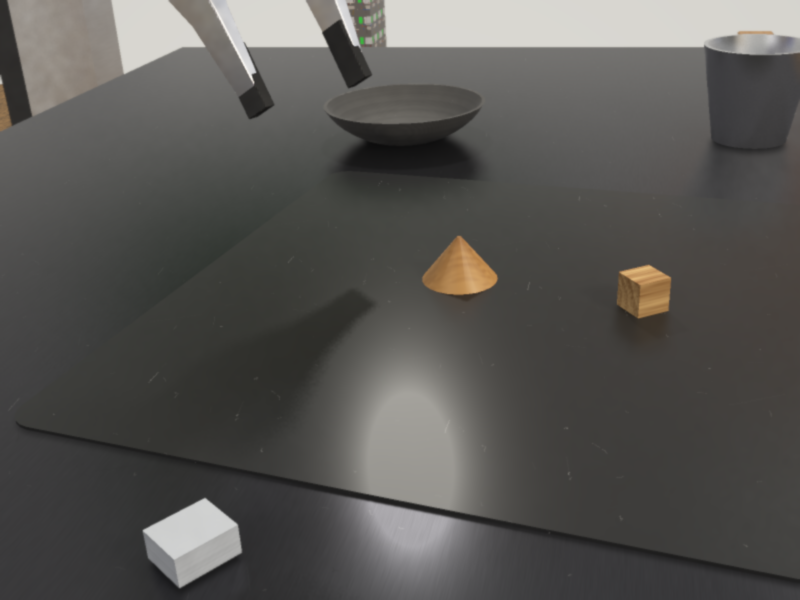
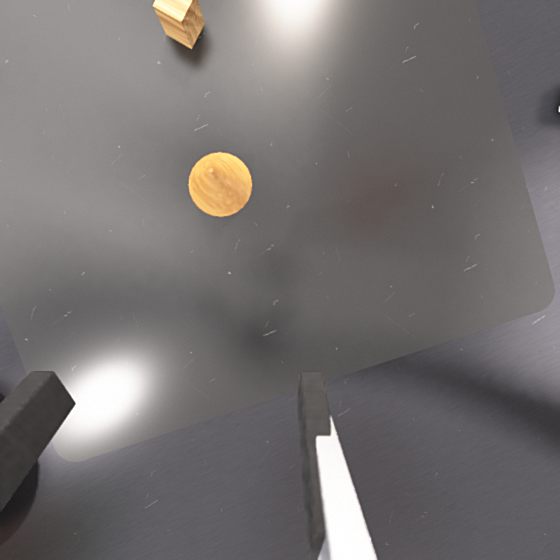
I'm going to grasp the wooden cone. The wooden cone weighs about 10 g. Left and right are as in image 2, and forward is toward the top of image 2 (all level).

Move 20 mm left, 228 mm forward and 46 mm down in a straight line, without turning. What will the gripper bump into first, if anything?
Nothing
